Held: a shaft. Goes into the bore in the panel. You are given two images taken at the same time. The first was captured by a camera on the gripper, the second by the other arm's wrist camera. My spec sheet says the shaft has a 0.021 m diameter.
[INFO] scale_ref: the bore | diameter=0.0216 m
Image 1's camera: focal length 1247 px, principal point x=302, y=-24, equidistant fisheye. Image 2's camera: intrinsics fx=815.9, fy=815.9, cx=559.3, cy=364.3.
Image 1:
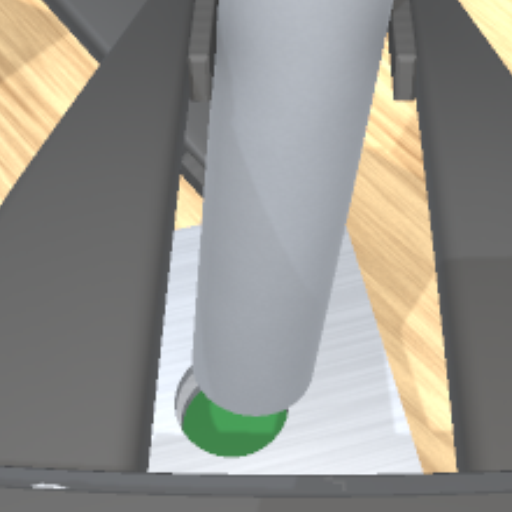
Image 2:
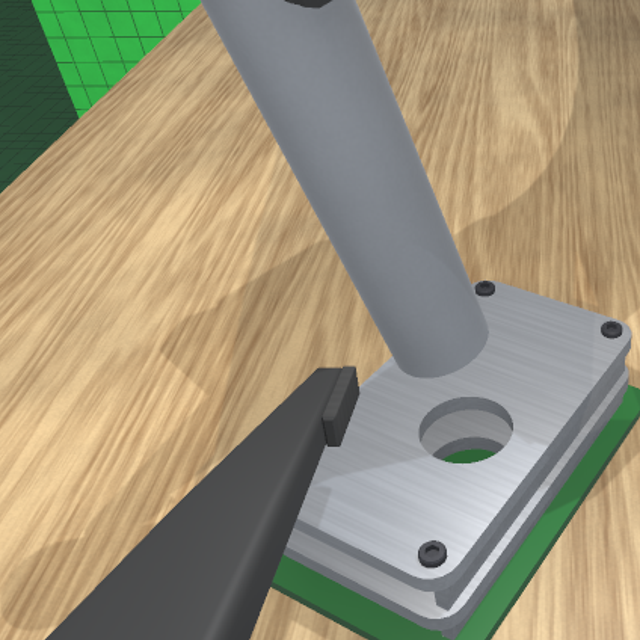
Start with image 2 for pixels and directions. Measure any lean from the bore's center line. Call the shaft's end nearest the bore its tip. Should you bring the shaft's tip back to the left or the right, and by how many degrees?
The left, 14°
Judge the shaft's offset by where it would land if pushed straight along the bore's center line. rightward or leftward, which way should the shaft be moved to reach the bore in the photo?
rightward
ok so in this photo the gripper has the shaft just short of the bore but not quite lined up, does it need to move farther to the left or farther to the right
farther to the right
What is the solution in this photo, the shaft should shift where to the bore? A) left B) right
B
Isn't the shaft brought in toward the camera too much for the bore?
No
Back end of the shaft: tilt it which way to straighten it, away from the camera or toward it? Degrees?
Away from the camera, 3°
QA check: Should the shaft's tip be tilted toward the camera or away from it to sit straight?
The tip should be tilted 3° toward the camera.
